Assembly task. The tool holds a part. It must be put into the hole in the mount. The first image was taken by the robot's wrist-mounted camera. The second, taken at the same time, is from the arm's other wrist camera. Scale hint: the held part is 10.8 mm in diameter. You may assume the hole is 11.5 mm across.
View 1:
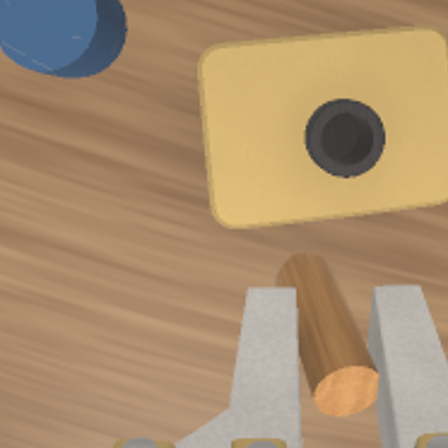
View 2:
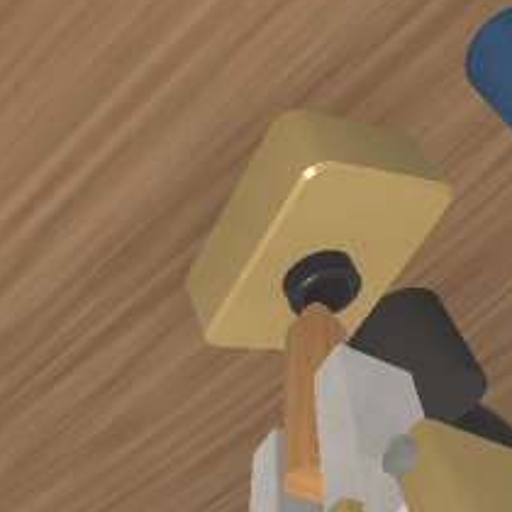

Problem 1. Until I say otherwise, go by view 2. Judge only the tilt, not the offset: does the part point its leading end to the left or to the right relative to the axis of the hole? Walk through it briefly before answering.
Leading end at (316, 309)
30 mm back along its center line: (317, 445)
If it were straight, that would be at (381, 446)
The difference has a component of 55.7 px to the left
At about 6.37 px/mm, that's 55.7 / 6.37 = 8.7 mm
Its back end leans asin(8.7 / 30) = 17° that way, so its leading end points to the right
Answer: right

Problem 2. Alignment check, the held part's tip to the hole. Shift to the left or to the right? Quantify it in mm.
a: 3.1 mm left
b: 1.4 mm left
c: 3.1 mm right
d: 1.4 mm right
c

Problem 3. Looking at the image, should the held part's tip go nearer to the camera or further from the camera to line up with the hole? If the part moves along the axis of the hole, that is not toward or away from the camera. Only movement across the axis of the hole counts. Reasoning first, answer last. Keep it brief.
View 2: leading end at (316, 309), hole at (327, 295)
View 1: leading end at (297, 258), hole at (347, 139)
Let g be the gap along the axis, d the offset away from view 2's camera, and s the offset to the right in view 2
s ≈ -3.1 mm
In view 2 it looks 1.3 mm out along the axis: 0.82 g + 0.57 d + 0.01 s = 1.3
In view 1 it looks 24.8 mm across the axis (down is positive): -0.97 d - 0.23 s = 24.8
Solving: g = 18.9 mm, d = -24.8 mm
Answer: further

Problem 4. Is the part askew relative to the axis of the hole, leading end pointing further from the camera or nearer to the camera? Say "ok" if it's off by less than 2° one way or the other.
further

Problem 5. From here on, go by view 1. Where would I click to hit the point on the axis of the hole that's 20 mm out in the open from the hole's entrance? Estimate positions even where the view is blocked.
(367, 148)

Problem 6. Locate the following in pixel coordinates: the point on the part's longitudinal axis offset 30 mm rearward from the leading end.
(336, 361)

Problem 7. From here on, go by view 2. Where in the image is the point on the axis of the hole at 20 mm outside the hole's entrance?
(362, 366)

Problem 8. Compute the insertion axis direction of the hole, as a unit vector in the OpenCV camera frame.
[-0.31, -0.59, 0.74]

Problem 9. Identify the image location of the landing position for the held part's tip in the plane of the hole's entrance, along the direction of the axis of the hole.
(282, 237)

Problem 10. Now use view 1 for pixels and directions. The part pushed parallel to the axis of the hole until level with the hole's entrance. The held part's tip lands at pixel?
(285, 237)

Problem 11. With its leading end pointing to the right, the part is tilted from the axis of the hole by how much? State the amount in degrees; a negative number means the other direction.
-5
